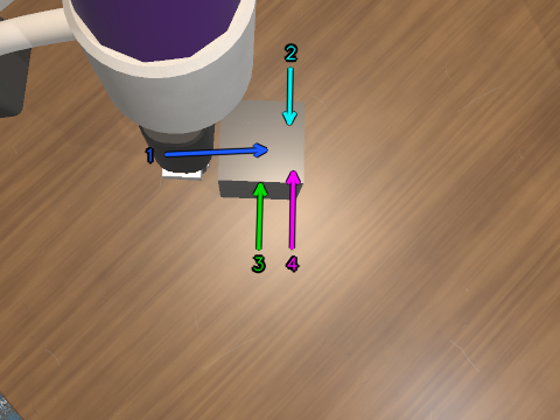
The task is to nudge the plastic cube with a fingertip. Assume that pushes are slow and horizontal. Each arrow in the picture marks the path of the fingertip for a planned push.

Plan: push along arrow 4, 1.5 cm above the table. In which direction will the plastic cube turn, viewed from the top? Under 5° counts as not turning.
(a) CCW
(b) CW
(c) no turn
a
